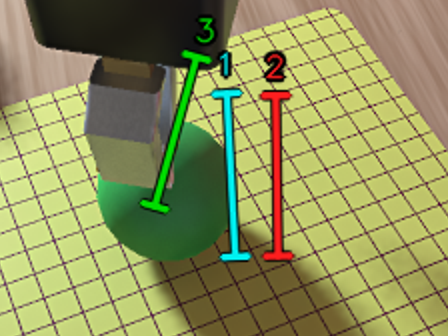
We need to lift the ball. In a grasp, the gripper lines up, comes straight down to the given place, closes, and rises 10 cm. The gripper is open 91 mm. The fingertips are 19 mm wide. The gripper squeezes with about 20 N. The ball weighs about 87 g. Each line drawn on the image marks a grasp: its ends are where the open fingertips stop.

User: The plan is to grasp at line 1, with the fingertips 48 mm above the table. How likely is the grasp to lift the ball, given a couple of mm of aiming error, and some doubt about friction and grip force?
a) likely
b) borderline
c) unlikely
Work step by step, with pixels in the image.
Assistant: Open fingertips: (226, 93) and (235, 256)
Way in: clear.
The fingers overlap it by 10 mm from their tips.
They meet a corner or a slope.
That's too steep for friction to hold.
Answer: c
